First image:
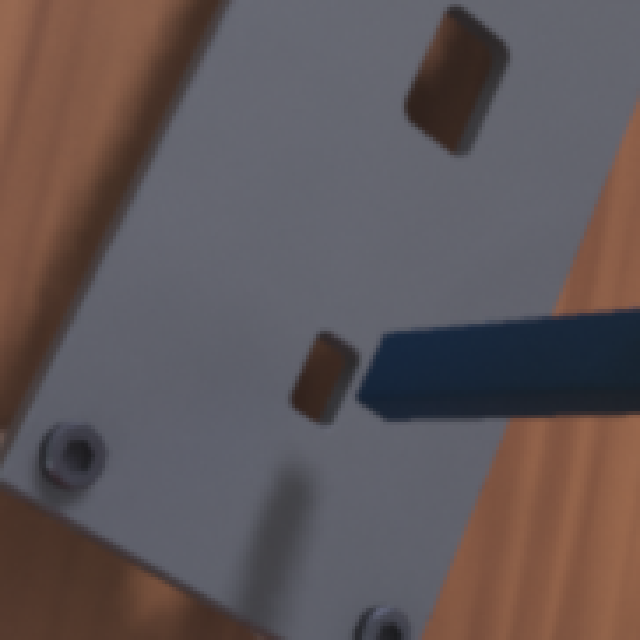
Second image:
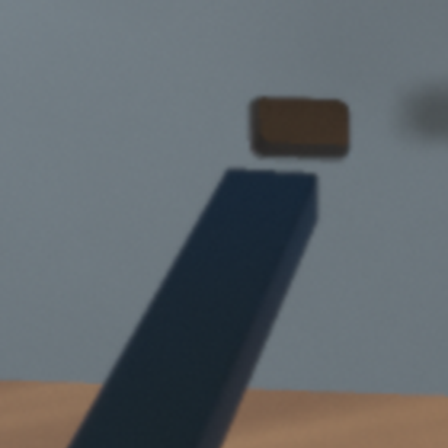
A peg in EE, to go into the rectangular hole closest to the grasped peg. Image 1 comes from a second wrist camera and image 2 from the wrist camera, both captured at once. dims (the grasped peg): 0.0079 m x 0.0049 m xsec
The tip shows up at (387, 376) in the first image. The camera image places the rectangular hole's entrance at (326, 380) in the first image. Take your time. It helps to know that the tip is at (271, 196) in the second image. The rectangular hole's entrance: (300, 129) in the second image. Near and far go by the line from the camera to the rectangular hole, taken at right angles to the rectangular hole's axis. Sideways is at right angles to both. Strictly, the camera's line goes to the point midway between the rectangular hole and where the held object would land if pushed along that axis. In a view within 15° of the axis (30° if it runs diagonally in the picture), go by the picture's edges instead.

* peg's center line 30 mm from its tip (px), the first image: (595, 364)
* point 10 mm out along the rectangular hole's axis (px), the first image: (383, 377)
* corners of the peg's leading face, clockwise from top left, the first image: (385, 329), (420, 354), (389, 424), (353, 399)
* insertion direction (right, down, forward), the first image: [-0.54, 0.04, 0.84]
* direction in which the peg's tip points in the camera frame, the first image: [-0.53, 0.05, 0.85]
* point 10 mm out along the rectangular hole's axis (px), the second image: (272, 182)
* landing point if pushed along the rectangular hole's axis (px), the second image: (303, 134)
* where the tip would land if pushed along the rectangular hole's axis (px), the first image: (322, 380)

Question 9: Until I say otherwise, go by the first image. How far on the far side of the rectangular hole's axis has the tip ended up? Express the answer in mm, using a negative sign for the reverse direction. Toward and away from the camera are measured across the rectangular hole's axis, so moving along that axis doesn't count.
-0.5

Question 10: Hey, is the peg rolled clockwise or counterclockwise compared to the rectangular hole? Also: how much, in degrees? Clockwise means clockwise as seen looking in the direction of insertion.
clockwise, 1°

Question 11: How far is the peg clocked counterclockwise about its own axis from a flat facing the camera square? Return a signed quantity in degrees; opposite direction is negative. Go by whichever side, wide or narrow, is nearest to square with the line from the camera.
-33

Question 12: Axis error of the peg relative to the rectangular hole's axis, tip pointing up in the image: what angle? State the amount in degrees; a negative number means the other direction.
0
